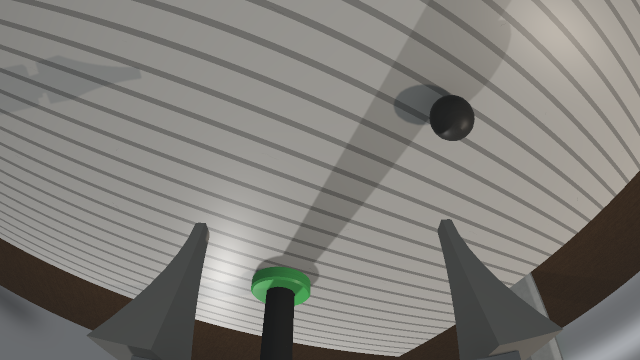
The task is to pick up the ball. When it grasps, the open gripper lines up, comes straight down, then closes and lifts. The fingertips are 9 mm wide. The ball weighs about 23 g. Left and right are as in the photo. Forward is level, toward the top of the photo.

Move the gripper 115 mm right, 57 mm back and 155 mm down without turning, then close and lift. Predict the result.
The fingers miss it, and close on air.

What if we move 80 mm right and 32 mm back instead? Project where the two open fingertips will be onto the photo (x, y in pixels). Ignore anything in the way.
(374, 268) and (542, 253)

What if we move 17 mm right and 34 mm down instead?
(252, 179) and (450, 177)
